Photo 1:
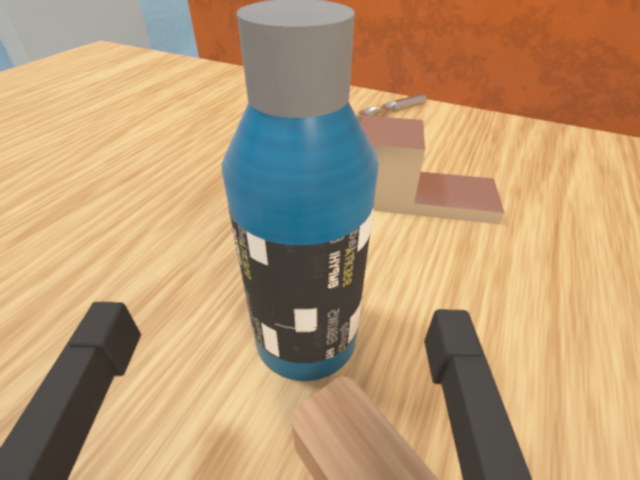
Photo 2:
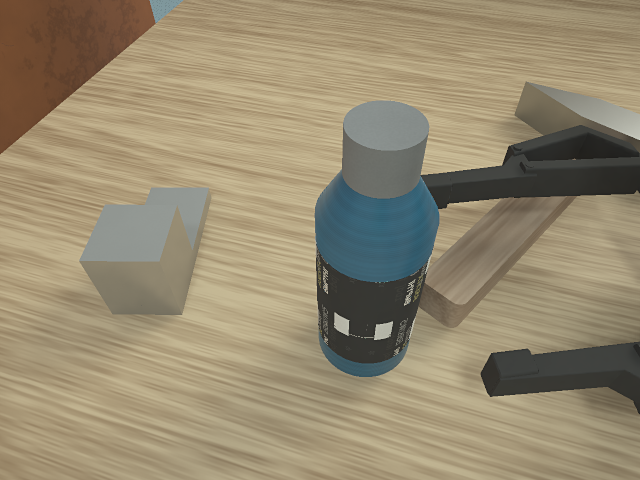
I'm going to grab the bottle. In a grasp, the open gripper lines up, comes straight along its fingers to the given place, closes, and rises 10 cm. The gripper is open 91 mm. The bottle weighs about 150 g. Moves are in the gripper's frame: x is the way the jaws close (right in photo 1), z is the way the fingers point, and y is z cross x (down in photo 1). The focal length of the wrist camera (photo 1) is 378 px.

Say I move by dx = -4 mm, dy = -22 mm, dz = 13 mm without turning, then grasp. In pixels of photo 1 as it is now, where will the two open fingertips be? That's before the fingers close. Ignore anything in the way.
(114, 237) and (420, 243)

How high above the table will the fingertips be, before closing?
80 mm

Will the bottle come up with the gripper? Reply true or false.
false

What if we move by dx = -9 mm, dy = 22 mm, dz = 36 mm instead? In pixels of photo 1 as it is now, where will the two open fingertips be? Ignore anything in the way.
(162, 279) and (380, 283)

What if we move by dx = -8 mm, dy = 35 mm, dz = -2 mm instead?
(142, 380) and (389, 387)
